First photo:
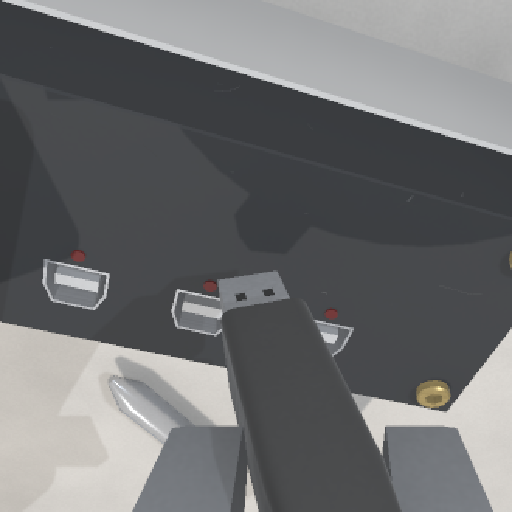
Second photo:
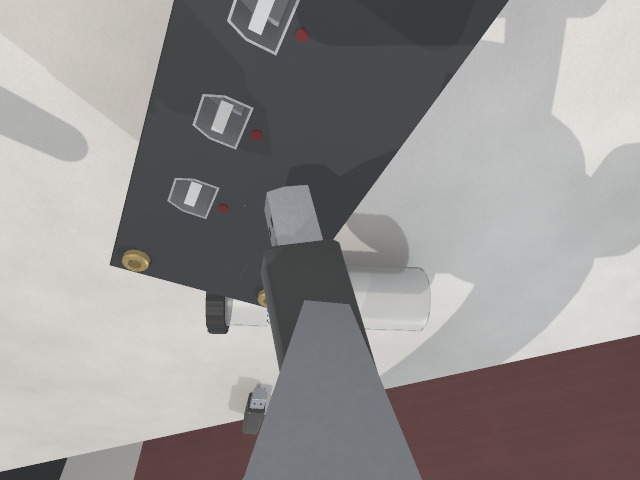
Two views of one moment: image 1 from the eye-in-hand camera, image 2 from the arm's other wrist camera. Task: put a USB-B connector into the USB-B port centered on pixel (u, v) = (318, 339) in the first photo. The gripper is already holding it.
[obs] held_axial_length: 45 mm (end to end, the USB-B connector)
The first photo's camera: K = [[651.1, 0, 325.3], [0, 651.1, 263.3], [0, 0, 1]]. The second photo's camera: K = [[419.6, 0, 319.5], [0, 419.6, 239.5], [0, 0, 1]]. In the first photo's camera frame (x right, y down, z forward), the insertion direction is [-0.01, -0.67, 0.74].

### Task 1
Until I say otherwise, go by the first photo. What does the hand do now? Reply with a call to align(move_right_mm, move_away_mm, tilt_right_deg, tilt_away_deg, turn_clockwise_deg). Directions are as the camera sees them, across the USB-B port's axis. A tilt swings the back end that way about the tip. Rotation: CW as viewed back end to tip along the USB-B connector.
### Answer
align(10.5, 18.0, -14, 16, 19)

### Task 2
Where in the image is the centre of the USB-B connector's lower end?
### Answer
(249, 297)

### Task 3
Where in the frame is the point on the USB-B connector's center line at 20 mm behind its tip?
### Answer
(280, 385)

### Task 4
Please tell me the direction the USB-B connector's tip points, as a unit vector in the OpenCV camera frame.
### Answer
[-0.27, -0.44, 0.86]

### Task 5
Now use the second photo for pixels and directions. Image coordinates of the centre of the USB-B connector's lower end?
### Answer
(284, 198)

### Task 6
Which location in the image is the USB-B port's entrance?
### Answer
(192, 196)

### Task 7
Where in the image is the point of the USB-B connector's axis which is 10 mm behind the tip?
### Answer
(296, 246)

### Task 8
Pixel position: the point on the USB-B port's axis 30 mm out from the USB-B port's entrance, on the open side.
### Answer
(156, 316)

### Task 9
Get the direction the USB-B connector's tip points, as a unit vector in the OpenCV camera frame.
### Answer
[-0.23, -0.86, 0.45]

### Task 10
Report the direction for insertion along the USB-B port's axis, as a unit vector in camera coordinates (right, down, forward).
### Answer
[-0.03, -0.70, 0.71]

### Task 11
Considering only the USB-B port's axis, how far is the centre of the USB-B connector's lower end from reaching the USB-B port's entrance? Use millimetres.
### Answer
9 mm

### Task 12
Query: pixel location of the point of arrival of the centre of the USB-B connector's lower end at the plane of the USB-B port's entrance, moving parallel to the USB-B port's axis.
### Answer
(286, 170)

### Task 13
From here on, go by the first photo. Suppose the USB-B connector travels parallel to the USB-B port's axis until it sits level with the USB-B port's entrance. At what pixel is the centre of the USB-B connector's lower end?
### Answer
(254, 254)

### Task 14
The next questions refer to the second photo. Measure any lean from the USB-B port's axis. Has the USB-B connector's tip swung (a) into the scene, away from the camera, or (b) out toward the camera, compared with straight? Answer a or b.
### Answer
b
